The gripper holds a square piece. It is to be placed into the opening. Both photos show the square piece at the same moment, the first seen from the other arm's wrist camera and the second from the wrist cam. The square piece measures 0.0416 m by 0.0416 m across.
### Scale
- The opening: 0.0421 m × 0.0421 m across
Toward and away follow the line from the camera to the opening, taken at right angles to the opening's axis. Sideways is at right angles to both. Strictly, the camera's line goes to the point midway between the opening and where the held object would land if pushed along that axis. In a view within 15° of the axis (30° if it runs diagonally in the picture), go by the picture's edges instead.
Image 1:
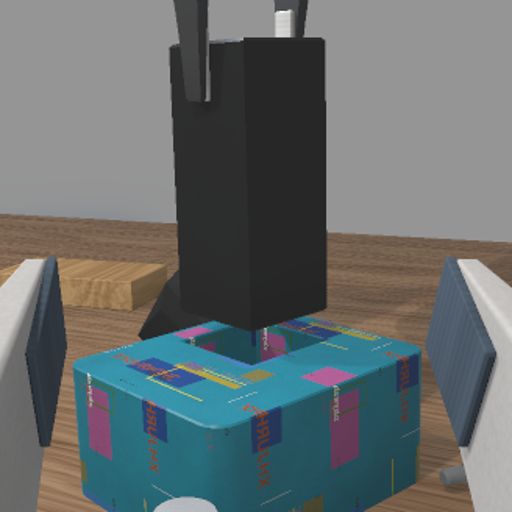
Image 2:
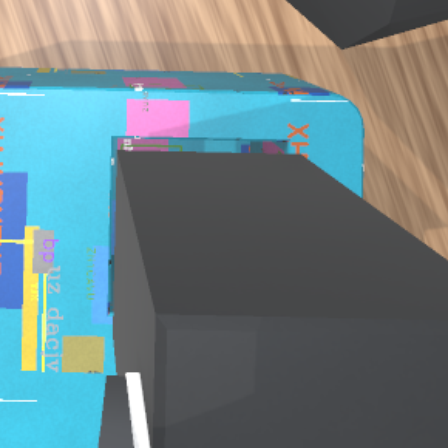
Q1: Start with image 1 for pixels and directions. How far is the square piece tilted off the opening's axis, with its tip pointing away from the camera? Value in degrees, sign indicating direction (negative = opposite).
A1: 0
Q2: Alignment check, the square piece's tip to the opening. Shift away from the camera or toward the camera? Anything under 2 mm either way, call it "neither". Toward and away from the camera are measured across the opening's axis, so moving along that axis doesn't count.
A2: neither
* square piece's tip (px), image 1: [253, 311]
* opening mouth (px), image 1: [253, 339]
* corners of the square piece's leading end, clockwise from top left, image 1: [185, 312], [255, 294], [322, 310], [251, 332]
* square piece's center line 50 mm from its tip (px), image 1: [250, 188]
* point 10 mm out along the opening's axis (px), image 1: [253, 316]
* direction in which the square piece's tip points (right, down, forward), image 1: [0.04, 0.98, 0.21]
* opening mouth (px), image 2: [199, 228]
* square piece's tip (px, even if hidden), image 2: [206, 242]
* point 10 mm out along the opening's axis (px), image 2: [205, 239]
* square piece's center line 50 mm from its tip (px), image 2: [247, 324]
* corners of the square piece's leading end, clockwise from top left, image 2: [121, 154], [294, 158], [290, 331], [117, 327]
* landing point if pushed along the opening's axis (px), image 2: [199, 229]
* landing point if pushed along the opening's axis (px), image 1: [254, 340]
